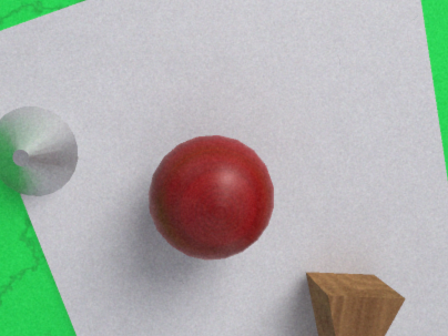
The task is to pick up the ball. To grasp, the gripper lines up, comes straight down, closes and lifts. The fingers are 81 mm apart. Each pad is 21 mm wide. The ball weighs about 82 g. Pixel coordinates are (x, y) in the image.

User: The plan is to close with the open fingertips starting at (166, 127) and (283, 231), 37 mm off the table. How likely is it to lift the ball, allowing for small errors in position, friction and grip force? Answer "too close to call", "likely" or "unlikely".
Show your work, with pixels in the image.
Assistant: Way in: clear.
The fingers overlap it by 27 mm from their tips.
Width at the pads: 61 mm
Once gripped, the pads press on it about 15° from head-on.
Weight: about 82 g
Center of mass: (210, 197), 12 mm horizontally from the middle of where it's gripped
The pads can hold that.
Answer: likely
